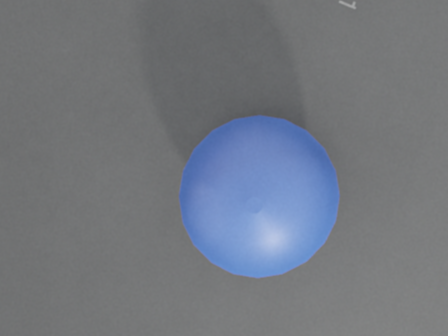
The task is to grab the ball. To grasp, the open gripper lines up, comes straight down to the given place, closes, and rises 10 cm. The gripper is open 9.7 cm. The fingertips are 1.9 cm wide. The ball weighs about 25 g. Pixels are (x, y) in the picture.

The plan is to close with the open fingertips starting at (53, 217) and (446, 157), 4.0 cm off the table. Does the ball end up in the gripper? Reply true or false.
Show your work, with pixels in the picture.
Way in: clear.
The fingers overlap it by 0.3 cm from their tips.
They meet a corner or a slope.
That's too steep for friction to hold.
Answer: false
